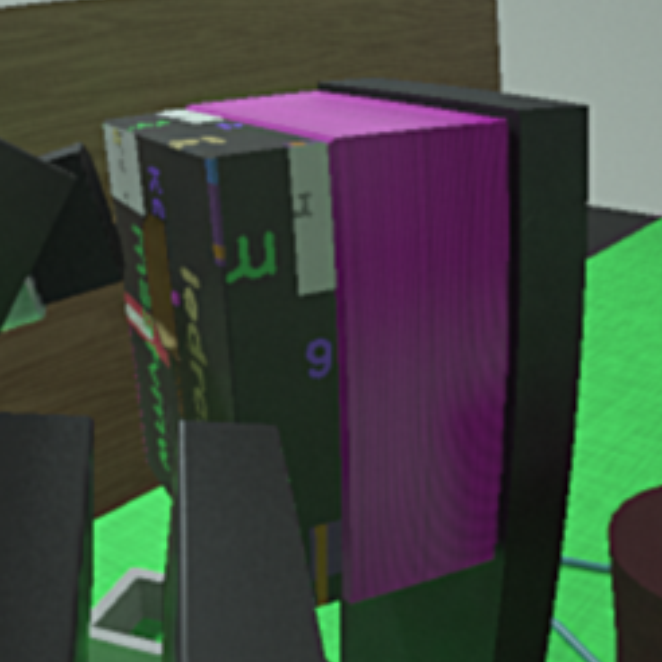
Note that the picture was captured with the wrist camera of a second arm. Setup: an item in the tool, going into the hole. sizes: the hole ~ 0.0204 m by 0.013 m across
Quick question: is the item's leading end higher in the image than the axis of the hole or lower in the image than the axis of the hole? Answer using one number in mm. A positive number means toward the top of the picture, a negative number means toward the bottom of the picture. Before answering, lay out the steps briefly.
Tip at (103, 206), hole at (158, 282)
Gap along the axis ≈ 5.5 mm
Pushed straight in, it lands at (140, 201)
Its miss has a component of 83.5 px toward the top of the picture
Scale that way ≈ 6.78 px/mm
Offset = 83.5 / 6.78 = 12.3 mm
Answer: 12.3
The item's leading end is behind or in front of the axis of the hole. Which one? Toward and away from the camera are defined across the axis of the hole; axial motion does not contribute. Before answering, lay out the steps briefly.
Tip at (103, 206), hole at (158, 282)
Gap along the axis ≈ 5.5 mm
Pushed straight in, it lands at (140, 201)
Its miss has a component of 4.8 px away from the viewer
Scale that way ≈ 1.58 px/mm
Offset = 4.8 / 1.58 = 3.0 mm
Answer: behind
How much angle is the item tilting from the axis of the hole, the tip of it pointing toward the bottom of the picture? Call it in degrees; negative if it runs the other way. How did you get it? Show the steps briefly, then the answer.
Tip at (103, 206)
10 mm back along its center line: (40, 227)
If it were straight, that would be at (37, 218)
The difference has a component of 8.6 px toward the bottom of the picture
At about 6.75 px/mm, that's 8.6 / 6.75 = 1.3 mm
Its back end leans asin(1.3 / 10) = 7° that way, so its tip points toward the top of the picture
Answer: -7
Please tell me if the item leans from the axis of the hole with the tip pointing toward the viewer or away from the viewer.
toward
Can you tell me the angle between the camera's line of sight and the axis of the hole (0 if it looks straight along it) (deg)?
76°
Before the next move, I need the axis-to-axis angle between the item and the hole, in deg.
20°
